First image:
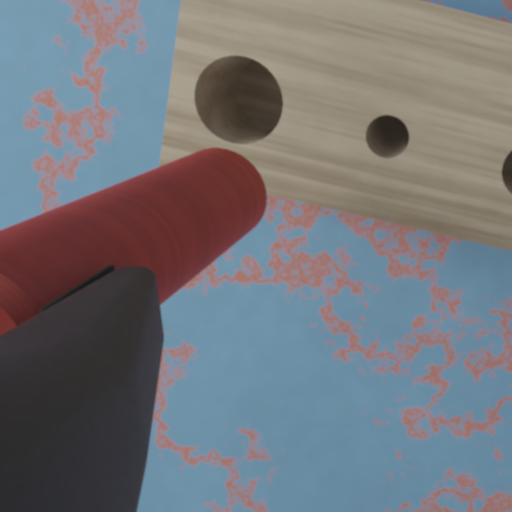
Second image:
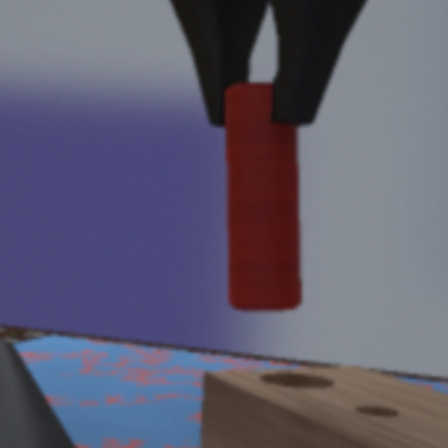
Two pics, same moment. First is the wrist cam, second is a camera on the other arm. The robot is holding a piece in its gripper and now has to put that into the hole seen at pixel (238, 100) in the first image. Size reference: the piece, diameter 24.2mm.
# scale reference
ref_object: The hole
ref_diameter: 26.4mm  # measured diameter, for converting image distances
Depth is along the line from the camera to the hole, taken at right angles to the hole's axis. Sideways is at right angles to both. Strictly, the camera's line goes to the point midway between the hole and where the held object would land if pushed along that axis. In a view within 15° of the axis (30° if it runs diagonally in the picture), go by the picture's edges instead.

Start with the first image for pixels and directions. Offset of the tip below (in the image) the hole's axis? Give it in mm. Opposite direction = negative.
21.3
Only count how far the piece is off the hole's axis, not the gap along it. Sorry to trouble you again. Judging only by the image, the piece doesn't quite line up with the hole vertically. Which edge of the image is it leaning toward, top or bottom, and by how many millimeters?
Bottom, 21.3 mm
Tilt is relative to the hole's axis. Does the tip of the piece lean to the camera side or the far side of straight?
It leans to the camera side, by 5°.
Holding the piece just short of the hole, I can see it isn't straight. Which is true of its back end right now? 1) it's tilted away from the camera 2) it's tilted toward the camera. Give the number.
1
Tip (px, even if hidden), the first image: (224, 191)
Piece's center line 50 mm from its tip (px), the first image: (87, 272)
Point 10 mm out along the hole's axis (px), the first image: (225, 103)
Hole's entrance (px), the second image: (297, 380)
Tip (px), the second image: (265, 309)
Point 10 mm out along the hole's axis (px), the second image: (298, 351)
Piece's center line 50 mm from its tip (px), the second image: (262, 158)
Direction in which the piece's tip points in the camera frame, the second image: [0.02, 1.00, -0.05]
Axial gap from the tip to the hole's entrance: 26.2 mm
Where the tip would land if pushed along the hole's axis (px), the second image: (261, 388)
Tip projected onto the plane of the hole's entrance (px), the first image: (258, 170)
